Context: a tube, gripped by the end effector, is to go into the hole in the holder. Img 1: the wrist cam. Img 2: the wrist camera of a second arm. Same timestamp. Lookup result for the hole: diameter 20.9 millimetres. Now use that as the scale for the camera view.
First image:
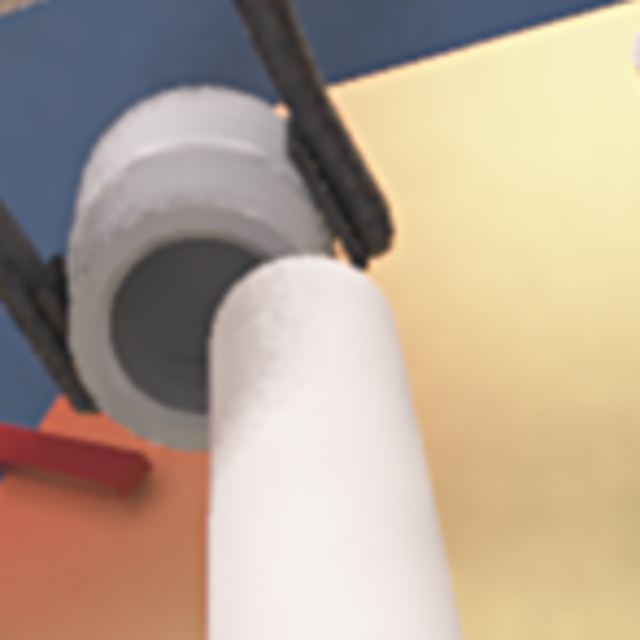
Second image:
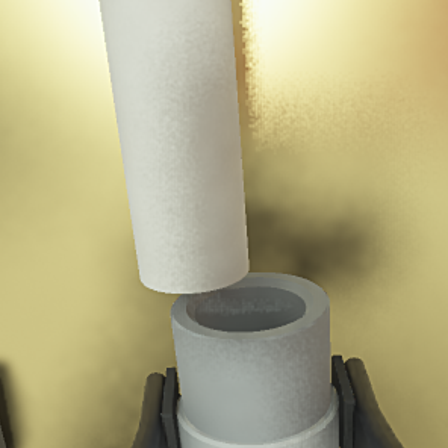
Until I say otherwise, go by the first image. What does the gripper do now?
Move the tube 11.5 mm to the left and 0.5 mm nearer to the camera. Then slide it straight in.
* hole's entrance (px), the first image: [201, 332]
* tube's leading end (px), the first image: [305, 347]
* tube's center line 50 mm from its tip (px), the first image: [326, 551]
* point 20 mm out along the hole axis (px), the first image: [199, 398]
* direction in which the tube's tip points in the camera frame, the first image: [-0.02, -0.53, 0.85]
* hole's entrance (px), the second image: [249, 302]
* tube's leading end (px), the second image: [194, 271]
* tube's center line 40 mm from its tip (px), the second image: [169, 40]
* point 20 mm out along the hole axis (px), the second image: [241, 196]
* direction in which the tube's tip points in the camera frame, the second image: [0.07, 0.87, 0.49]
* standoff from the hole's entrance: 4.6 mm
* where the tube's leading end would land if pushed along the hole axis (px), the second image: [197, 293]
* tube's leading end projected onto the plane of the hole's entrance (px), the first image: [303, 332]
